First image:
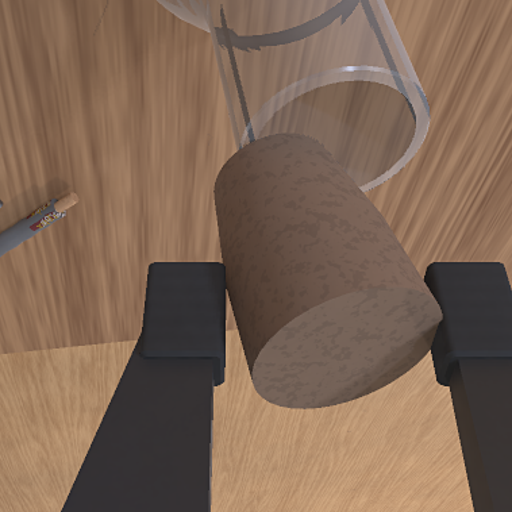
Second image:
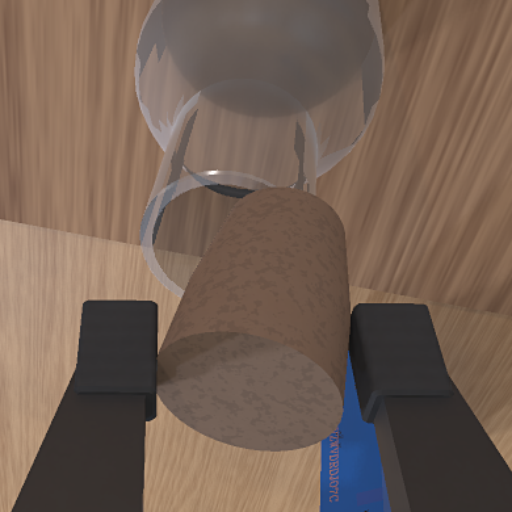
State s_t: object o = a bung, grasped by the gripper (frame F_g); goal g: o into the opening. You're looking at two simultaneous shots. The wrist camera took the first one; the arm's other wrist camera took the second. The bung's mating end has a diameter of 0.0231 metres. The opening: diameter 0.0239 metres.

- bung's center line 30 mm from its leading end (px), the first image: (344, 344)
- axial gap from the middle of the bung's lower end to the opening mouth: 1.4 mm
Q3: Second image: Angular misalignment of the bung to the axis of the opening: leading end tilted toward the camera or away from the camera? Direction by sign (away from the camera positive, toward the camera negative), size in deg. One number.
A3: -6.5
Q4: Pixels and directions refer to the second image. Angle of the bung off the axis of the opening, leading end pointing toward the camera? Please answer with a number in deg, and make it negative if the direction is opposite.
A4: 6.5
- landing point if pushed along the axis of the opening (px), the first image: (271, 174)
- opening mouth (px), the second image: (224, 247)
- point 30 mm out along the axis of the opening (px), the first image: (393, 322)
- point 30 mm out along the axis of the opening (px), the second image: (199, 383)
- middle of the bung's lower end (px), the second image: (285, 234)
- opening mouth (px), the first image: (335, 143)
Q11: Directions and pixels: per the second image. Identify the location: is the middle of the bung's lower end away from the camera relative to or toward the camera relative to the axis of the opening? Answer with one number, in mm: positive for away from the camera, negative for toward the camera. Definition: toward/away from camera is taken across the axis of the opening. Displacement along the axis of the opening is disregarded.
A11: -5.2
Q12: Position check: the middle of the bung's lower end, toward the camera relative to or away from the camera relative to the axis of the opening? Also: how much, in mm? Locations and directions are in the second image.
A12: toward, 5.2 mm
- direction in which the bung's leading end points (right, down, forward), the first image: [-0.26, -0.73, 0.63]
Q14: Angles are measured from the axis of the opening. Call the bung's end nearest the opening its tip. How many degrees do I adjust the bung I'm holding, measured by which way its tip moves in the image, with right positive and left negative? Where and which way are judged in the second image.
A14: -5.6°
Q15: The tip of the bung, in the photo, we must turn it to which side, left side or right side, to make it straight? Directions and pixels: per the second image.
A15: left
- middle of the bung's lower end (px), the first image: (273, 182)
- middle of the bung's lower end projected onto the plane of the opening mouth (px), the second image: (285, 228)
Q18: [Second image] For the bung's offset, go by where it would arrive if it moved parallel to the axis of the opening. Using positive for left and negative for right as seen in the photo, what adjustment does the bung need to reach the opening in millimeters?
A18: +9.1 mm
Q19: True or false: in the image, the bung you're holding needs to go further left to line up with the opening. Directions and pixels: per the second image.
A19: True
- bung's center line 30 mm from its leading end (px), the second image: (246, 387)
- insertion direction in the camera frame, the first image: [-0.17, -0.82, 0.55]
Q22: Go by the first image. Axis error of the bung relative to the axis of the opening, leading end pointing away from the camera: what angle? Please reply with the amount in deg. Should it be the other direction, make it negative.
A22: 4.7
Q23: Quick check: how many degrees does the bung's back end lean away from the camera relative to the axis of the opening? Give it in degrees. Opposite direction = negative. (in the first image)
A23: -4.7
